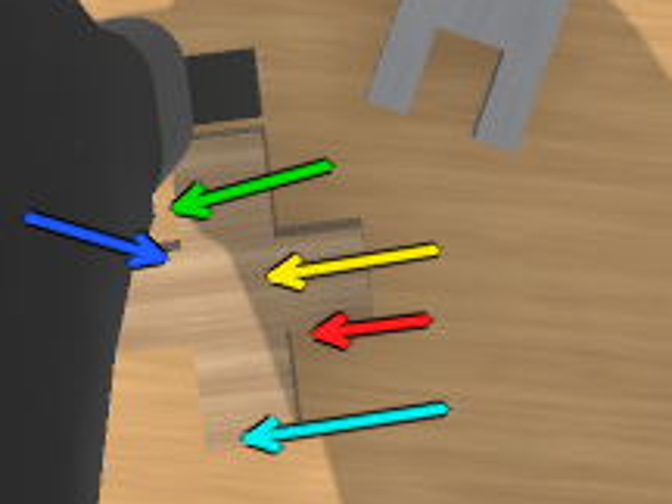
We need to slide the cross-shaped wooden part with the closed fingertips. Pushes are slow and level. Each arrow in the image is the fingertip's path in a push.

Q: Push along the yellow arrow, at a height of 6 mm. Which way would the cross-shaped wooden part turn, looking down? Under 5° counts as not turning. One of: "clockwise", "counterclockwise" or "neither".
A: neither
